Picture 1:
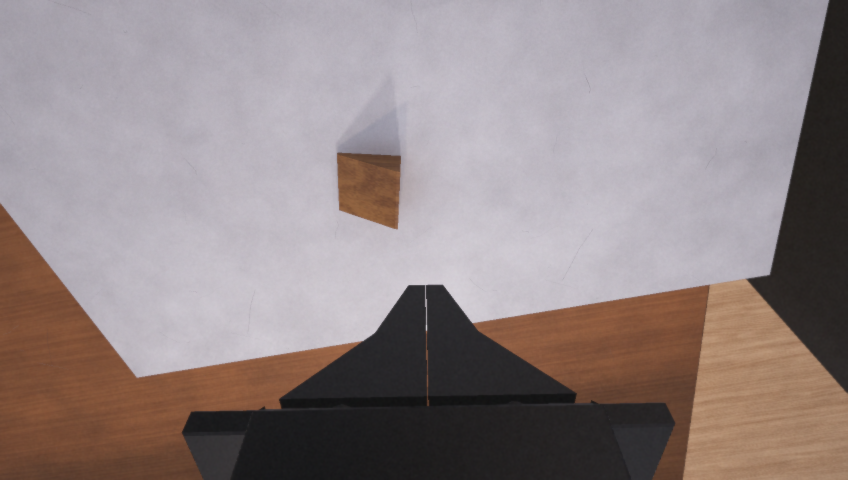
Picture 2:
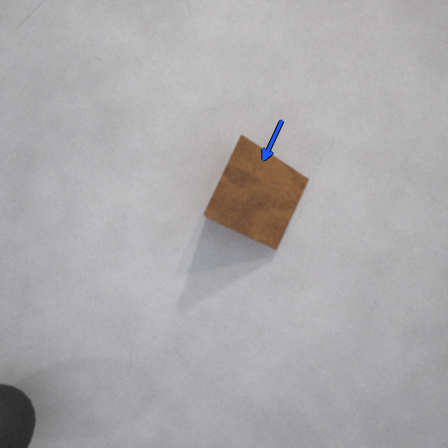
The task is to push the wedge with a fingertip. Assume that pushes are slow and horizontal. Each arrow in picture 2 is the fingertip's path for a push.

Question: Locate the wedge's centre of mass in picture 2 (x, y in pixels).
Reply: (249, 192)
